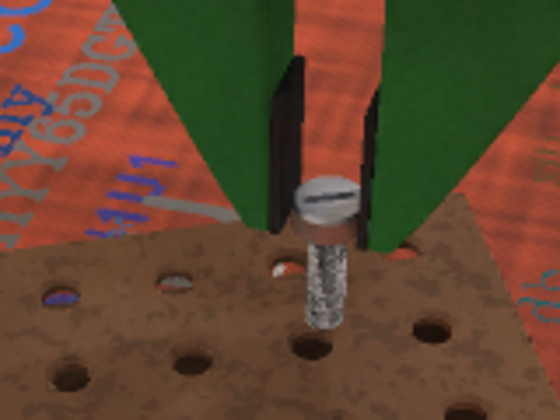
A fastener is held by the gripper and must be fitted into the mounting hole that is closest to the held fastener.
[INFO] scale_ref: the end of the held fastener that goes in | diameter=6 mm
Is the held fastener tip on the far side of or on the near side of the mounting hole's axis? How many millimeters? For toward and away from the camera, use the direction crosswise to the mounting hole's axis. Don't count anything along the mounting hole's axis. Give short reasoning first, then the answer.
Bottom at (323, 318), mounting hole at (312, 342)
Gap along the axis ≈ 0.2 mm
Pushed straight in, it lands at (323, 319)
Its miss has a component of 23.3 px to the far side
Scale that way ≈ 4.3 px/mm
Offset = 23.3 / 4.3 = 5.4 mm
So: Far side, 5.4 mm
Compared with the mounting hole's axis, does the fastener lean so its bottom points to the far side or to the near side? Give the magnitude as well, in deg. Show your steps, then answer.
If it were straight, the fastener would be seen about 48° from end-on
It's seen about 47° from end-on
Its upper end leans 48 - 47 = 1° to the near side, so its bottom points to the far side
So: Far side, 1°
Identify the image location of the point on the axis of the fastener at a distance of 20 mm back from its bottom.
(328, 220)
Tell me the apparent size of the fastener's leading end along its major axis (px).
36 px
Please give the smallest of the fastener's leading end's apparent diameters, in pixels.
25 px
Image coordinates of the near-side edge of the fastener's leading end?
(323, 330)
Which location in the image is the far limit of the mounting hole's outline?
(313, 328)
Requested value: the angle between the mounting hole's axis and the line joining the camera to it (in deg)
47°
